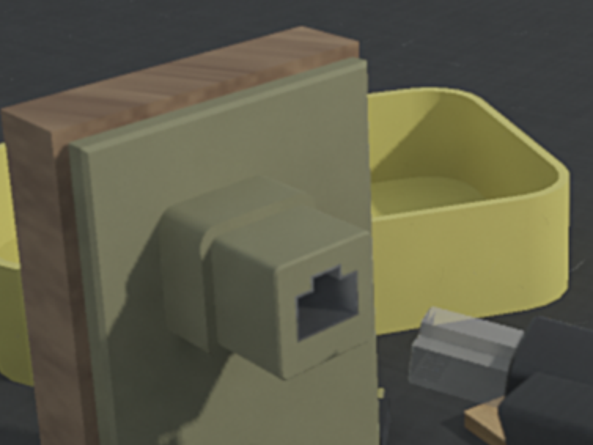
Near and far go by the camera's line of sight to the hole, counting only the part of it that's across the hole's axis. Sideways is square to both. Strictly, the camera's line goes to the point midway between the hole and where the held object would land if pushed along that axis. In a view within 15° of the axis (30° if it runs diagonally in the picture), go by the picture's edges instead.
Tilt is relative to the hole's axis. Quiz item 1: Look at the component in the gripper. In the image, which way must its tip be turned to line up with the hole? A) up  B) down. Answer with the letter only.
A

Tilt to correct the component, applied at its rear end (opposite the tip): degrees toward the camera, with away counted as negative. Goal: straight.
26°

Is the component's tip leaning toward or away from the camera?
It's leaning toward the camera.

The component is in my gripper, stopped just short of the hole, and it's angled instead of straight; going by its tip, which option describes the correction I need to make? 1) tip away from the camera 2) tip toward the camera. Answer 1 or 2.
1

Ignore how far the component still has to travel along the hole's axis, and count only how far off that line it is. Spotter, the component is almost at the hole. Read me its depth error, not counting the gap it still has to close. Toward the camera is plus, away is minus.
-8 mm

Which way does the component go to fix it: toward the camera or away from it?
Toward the camera, 8 mm.
